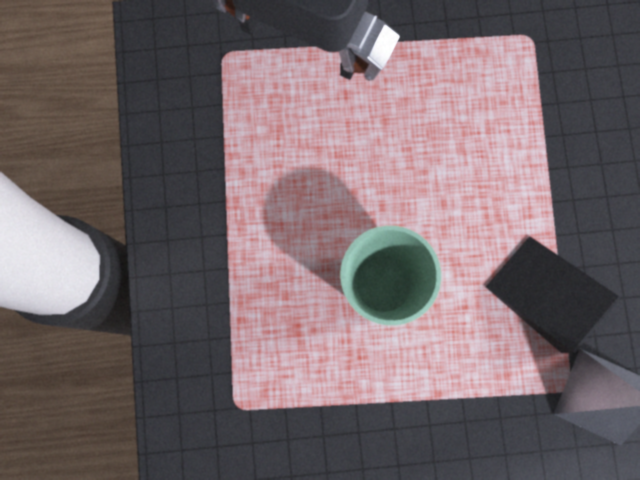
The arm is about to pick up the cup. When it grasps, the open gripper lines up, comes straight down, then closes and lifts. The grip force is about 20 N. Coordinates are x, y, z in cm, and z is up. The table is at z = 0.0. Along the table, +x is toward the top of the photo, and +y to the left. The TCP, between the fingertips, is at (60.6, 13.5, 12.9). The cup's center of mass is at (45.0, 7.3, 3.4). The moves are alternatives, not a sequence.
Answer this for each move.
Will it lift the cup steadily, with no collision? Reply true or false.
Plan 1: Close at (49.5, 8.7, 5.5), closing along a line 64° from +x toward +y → false
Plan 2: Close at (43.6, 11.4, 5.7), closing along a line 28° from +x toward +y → false
